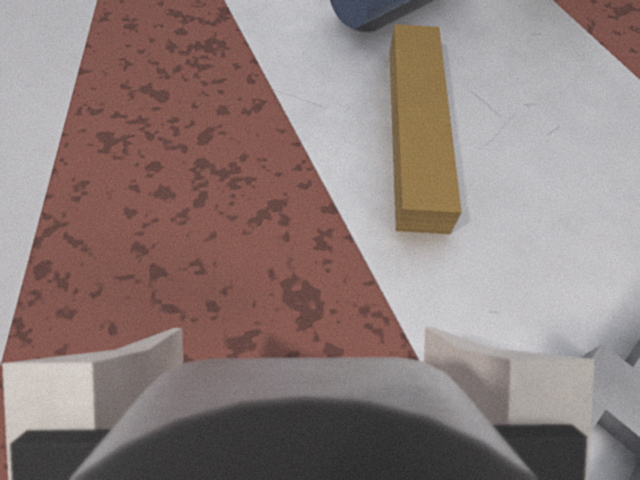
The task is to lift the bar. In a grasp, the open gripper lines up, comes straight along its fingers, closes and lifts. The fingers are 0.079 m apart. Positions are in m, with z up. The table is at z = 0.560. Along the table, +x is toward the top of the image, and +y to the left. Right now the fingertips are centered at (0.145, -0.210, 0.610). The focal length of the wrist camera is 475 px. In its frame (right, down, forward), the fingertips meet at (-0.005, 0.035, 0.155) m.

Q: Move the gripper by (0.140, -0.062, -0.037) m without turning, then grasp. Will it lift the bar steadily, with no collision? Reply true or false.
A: true
